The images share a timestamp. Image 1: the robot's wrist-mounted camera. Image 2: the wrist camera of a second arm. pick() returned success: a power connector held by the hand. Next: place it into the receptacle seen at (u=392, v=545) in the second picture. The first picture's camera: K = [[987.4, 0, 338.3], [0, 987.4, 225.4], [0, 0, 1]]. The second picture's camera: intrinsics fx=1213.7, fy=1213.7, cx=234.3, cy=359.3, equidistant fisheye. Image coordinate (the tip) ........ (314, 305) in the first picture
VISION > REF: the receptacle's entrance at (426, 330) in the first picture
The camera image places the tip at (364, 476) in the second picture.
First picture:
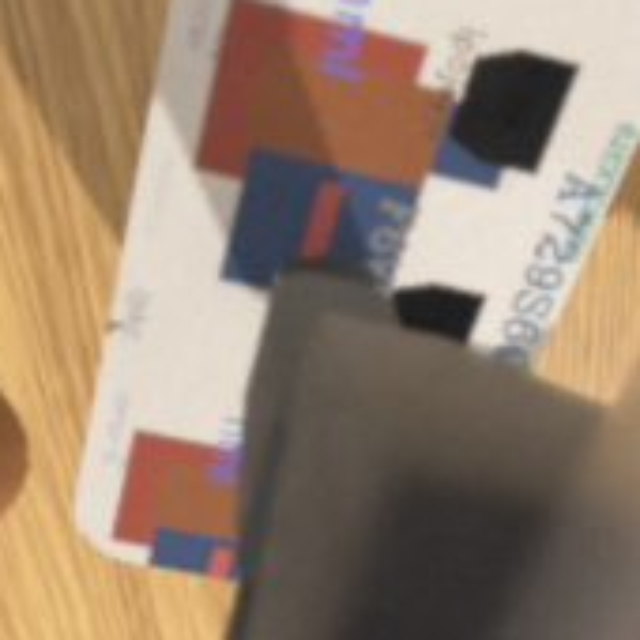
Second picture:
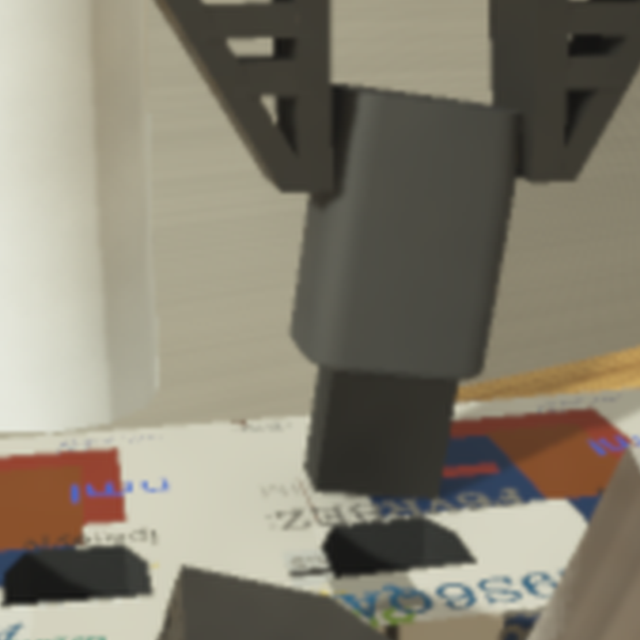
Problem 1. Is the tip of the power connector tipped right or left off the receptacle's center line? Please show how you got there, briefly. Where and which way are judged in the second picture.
Tip at (364, 476)
30 mm back along its center line: (411, 186)
If it were straight, that would be at (363, 184)
The difference has a component of 48.0 px right
At about 10.43 px/mm, that's 48.0 / 10.43 = 4.6 mm
Its rear end leans asin(4.6 / 30) = 9° that way, so its tip points left
Answer: Left
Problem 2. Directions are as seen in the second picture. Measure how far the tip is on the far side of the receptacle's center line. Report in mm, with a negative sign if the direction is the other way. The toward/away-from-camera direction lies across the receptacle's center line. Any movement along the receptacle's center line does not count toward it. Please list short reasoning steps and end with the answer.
The second picture: tip at (364, 476), receptacle at (392, 545)
The first picture: tip at (314, 305), receptacle at (426, 330)
Let g be the gap along the axis, d the offset away from the second picture's camera, and s the offset to the right in the second picture
s ≈ -2.8 mm
In the second picture it looks 6.9 mm out along the axis: 0.9 g + 0.44 d + 0.01 s = 6.9
In the first picture it looks -12.4 mm across the axis (right is positive): -0.79 d + 0.62 s = -12.4
Solving: g = 1.1 mm, d = 13.5 mm
Answer: 13.5
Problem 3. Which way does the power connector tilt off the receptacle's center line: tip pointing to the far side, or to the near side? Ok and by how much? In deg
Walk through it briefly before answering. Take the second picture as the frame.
If it were straight, the power connector would be seen about 67° from end-on
It's seen about 69° from end-on
Its rear end leans 69 - 67 = 2° to the far side, so its tip points to the near side
Answer: 2° to the near side
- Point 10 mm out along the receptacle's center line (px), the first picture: (433, 381)
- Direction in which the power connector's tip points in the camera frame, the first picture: [-0.05, -0.34, 0.94]
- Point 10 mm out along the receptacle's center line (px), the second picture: (393, 444)
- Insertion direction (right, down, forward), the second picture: [0.04, 0.96, 0.29]
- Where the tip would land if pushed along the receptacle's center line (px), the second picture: (364, 487)
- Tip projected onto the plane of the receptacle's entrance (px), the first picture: (315, 300)
